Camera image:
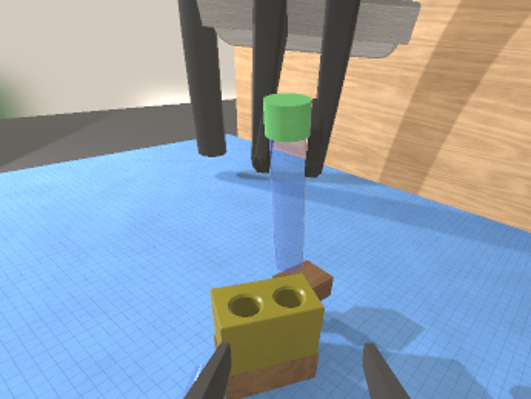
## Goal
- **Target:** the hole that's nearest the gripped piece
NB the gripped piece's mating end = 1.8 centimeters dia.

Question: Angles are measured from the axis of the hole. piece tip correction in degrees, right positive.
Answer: -4
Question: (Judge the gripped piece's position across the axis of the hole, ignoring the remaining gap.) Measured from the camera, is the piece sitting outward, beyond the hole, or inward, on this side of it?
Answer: Outward
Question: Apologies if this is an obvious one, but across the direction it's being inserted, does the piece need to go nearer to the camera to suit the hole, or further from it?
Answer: nearer
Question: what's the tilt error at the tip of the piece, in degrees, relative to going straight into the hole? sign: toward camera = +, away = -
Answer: -6°
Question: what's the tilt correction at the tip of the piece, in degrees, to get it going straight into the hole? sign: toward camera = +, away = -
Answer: +6°
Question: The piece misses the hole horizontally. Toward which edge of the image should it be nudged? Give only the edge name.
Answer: right
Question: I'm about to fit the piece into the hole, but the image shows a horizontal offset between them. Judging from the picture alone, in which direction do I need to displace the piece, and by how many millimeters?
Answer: Right, 2 mm.
